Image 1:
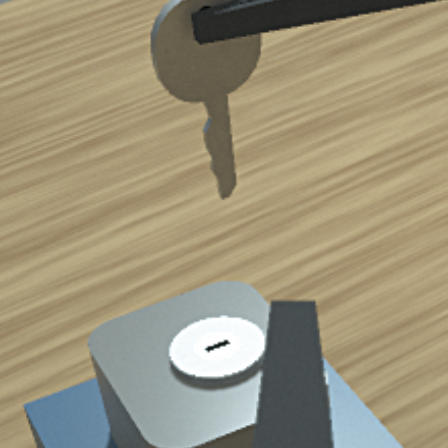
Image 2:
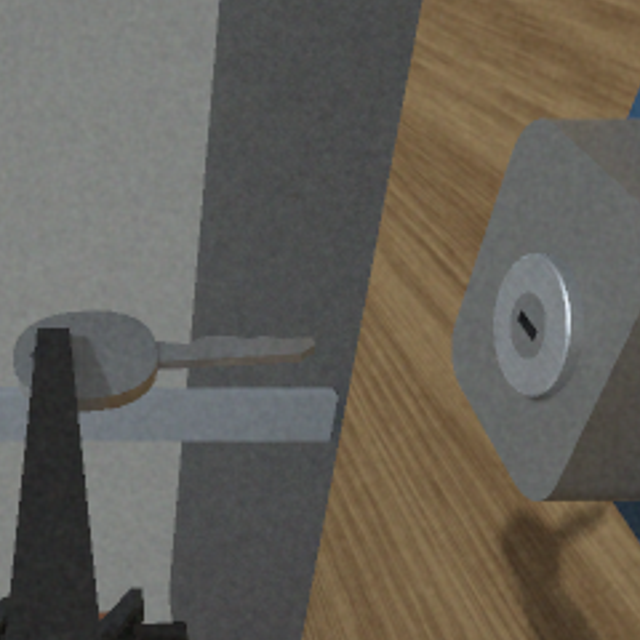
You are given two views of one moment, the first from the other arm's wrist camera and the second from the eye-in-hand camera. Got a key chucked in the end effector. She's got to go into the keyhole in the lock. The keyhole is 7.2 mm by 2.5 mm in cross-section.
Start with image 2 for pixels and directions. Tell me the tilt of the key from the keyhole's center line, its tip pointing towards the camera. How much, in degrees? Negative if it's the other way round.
3
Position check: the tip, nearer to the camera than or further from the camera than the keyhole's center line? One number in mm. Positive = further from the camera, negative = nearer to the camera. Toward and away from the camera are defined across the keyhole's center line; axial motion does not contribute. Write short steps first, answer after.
Image 2: tip at [313, 345], keyhole at [527, 325]
Image 1: tip at [224, 196], keyhole at [217, 345]
Let g be the gap along the axis, d the offset away from image 2's camera, and s the offset downward in image 2
s ≈ 3.7 mm
In image 2 it looks 33.9 mm out along the axis: 0.88 g + 0.47 d - 0.01 s = 33.9
In image 1 it looks 36.8 mm out along the axis: 0.79 g - 0.5 d - 0.35 s = 36.8
Solving: g = 43.0 mm, d = -8.3 mm
Answer: -8.3
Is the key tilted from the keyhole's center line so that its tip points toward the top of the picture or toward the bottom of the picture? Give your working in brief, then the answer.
Tip at [313, 345]
50 mm back along its center line: [36, 361]
If it were straight, that would be at [35, 344]
The difference has a component of 16.6 px toward the bottom of the picture
At about 5.52 px/mm, that's 16.6 / 5.52 = 3.0 mm
Its back end leans asin(3.0 / 50) = 3° that way, so its tip points toward the top of the picture
Answer: Up
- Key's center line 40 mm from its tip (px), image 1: [207, 49]
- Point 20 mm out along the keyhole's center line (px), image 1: [207, 285]
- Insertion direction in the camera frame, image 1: [0.09, 0.74, 0.67]
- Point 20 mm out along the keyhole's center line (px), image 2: [421, 325]
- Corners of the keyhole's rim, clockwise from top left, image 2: [521, 309], [537, 331], [533, 342], [517, 319]
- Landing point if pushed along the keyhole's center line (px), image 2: [551, 345]
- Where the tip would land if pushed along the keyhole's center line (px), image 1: [244, 331]
